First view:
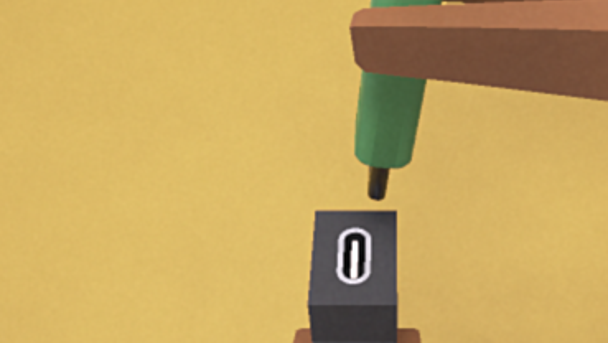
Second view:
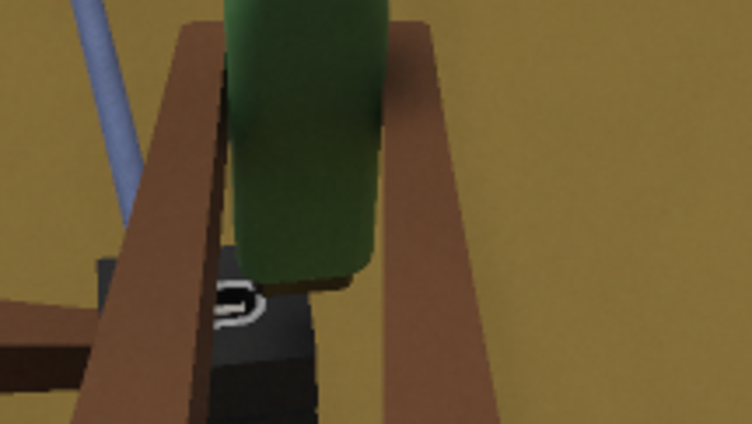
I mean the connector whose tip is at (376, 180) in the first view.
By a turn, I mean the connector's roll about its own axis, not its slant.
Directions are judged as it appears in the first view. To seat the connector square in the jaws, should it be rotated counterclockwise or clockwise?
clockwise

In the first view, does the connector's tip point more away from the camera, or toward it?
away

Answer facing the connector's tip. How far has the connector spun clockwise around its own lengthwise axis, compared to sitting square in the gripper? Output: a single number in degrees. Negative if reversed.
8
